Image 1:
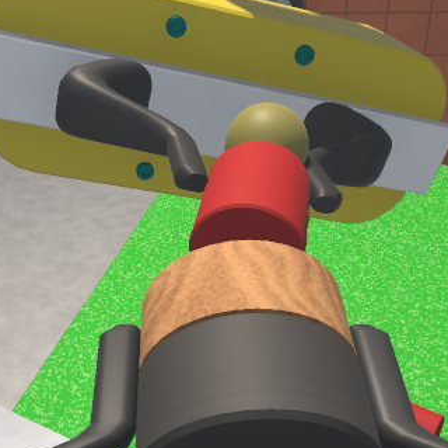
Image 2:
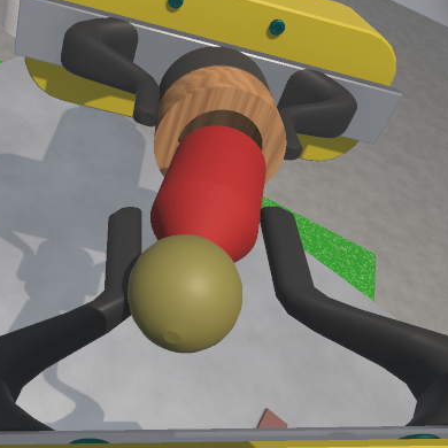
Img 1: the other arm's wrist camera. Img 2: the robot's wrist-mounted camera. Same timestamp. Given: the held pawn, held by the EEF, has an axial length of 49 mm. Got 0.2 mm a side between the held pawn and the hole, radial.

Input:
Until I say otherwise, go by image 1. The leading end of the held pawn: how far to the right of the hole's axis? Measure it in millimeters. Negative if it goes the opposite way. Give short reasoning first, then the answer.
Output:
Leading end at (245, 254), hole at (240, 314)
Gap along the axis ≈ 12.4 mm
Pushed straight in, it lands at (252, 305)
Its miss has a component of 12.6 px to the right
Scale that way ≈ 6.03 px/mm
Offset = 12.6 / 6.03 = 2.1 mm
Final answer: 2.1

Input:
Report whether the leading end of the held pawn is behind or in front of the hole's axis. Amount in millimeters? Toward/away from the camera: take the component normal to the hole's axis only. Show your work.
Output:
Image 1: leading end at (245, 254), hole at (240, 314)
Image 2: leading end at (219, 165), hole at (219, 148)
Let g be the gap along the axis, d the offset away from image 1's camera, and s the offset to the right in image 1
s ≈ 2.1 mm
In image 1 it looks 10.6 mm out along the axis: 0.75 g - 0.66 d + 0.01 s = 10.6
In image 2 it looks 3.9 mm out along the axis: 0.51 g + 0.71 d - 0.49 s = 3.9
Solving: g = 12.4 mm, d = -2.0 mm
Final answer: 2.0 mm in front

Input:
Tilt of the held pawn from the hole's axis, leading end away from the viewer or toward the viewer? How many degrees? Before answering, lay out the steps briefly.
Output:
Leading end at (245, 254)
30 mm back along its center line: (262, 168)
If it were straight, that would be at (233, 158)
The difference has a component of 11.2 px away from the viewer
At about 3.89 px/mm, that's 11.2 / 3.89 = 2.9 mm
Its tail end leans asin(2.9 / 30) = 6° that way, so its leading end points toward the viewer
Final answer: 6° toward

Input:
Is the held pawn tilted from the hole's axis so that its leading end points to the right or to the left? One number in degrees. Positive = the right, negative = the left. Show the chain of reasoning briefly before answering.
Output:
Leading end at (245, 254)
30 mm back along its center line: (262, 168)
If it were straight, that would be at (233, 158)
The difference has a component of 27.1 px to the right
At about 4.7 px/mm, that's 27.1 / 4.7 = 5.8 mm
Its tail end leans asin(5.8 / 30) = 11° that way, so its leading end points to the left
Final answer: -11
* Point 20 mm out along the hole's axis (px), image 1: (232, 235)
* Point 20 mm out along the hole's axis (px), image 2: (226, 193)
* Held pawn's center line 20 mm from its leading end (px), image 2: (204, 218)
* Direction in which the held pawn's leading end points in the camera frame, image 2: [0.25, -0.53, 0.81]
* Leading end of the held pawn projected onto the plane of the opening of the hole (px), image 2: (215, 139)
